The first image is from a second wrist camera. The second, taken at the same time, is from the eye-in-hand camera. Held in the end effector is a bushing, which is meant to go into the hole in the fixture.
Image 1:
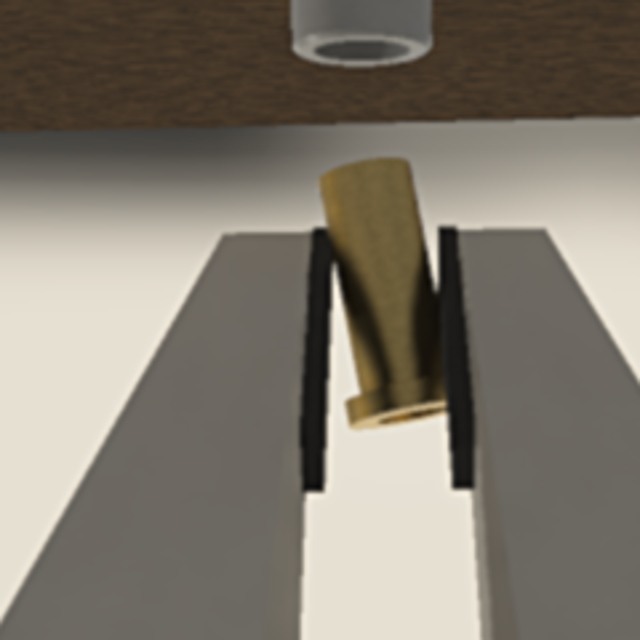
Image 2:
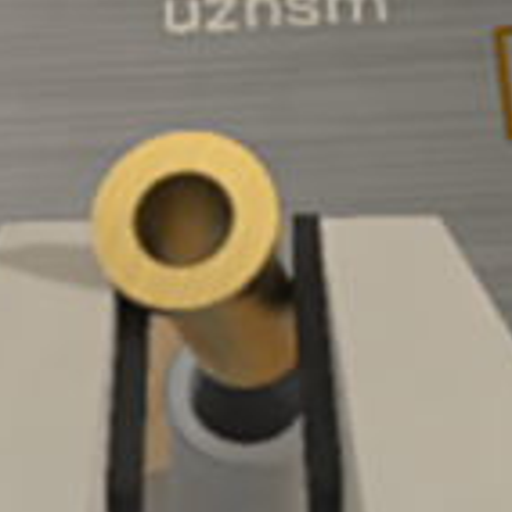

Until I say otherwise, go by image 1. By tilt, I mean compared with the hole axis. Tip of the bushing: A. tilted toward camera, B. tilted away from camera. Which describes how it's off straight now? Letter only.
B
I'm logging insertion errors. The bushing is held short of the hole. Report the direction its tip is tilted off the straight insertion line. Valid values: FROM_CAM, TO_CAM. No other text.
FROM_CAM
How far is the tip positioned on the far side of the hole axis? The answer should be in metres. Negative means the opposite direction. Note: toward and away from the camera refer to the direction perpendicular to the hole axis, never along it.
0.0000
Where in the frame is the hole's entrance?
(362, 51)
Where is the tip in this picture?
(364, 172)
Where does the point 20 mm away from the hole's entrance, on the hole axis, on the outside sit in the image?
(365, 298)
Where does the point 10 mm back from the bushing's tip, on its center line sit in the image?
(388, 292)
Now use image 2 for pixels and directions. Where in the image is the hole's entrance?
(247, 390)
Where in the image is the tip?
(247, 328)
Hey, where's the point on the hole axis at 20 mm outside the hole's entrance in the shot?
(248, 257)
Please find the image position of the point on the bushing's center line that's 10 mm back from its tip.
(217, 277)
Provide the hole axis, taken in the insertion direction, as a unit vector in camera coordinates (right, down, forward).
[0.00, 0.42, 0.91]
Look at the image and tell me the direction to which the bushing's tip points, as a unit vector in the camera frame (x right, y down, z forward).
[0.18, 0.31, 0.93]
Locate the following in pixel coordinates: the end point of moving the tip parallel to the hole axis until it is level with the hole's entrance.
(247, 389)
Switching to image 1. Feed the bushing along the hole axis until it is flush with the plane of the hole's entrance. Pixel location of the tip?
(362, 51)
